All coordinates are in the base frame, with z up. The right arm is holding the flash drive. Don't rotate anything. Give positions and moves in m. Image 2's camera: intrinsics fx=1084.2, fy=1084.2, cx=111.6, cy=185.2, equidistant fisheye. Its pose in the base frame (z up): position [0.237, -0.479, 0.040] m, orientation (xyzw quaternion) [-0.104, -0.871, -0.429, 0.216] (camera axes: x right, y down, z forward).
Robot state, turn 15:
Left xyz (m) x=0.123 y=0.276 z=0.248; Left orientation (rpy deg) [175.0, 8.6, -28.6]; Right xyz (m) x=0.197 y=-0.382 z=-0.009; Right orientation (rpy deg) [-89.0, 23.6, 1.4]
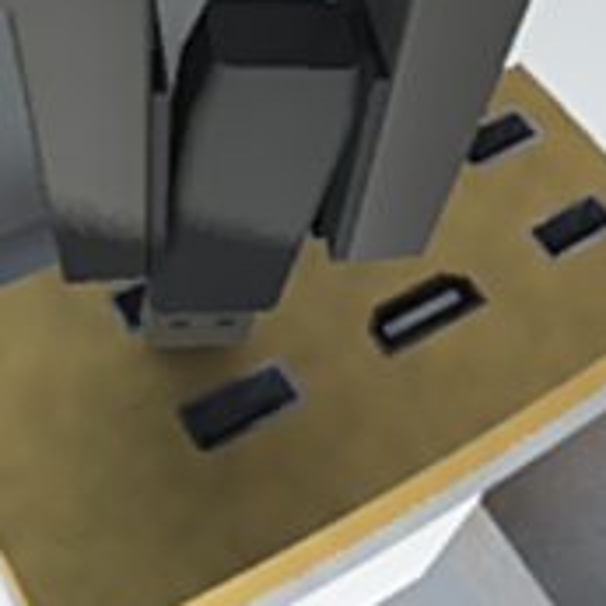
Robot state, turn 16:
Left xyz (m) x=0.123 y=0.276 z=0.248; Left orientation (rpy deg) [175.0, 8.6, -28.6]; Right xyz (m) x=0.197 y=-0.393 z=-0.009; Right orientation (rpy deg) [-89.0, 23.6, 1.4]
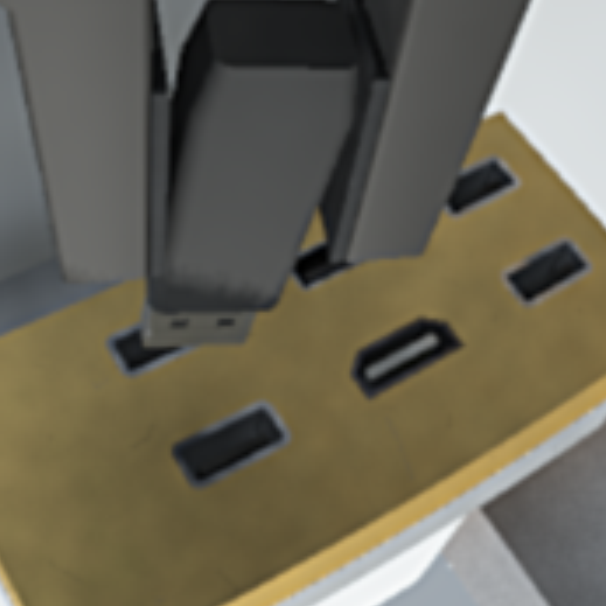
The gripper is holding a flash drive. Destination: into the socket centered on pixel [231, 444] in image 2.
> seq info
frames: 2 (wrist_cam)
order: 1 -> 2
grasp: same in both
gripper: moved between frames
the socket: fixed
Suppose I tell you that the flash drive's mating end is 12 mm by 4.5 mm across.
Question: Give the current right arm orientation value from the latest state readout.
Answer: [-89.0, 23.6, 1.4]
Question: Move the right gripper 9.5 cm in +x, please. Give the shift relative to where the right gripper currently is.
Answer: x=0.095 y=0.000 z=0.000
